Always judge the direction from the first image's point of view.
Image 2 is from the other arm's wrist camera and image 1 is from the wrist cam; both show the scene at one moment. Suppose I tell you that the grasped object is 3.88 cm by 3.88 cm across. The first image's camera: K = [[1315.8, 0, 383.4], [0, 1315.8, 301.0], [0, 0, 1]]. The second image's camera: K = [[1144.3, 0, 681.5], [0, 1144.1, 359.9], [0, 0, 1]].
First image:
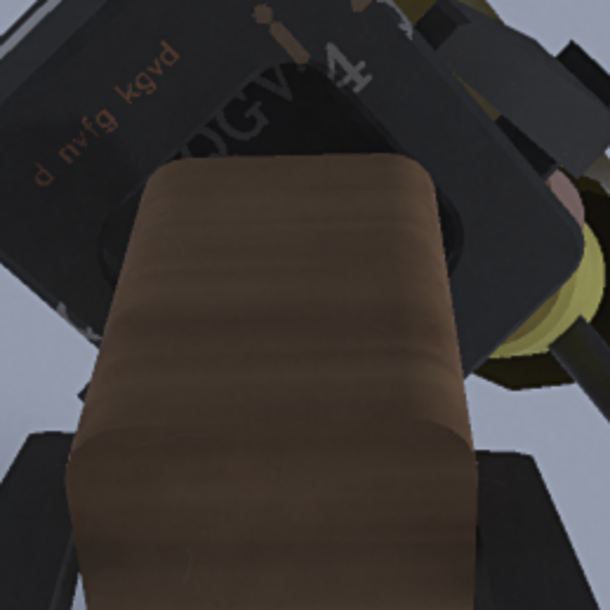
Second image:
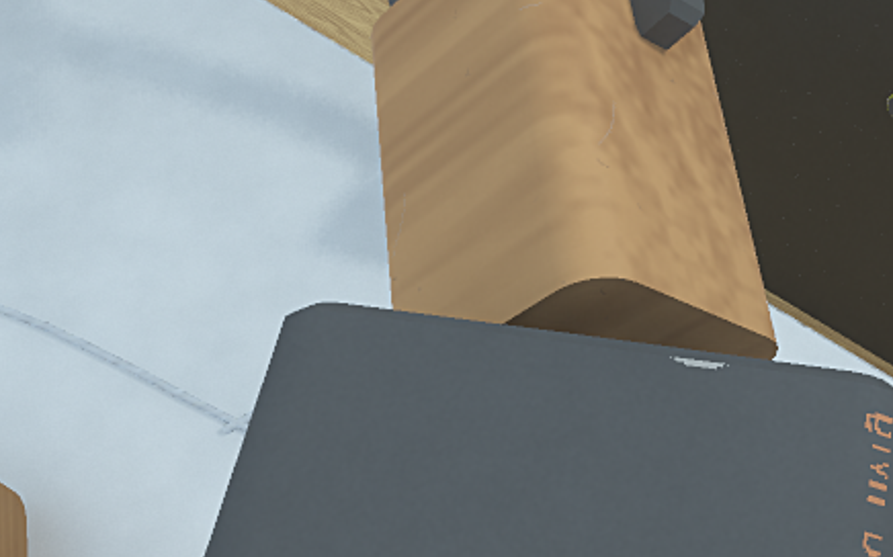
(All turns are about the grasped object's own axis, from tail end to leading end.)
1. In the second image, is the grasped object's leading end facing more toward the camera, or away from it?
Toward
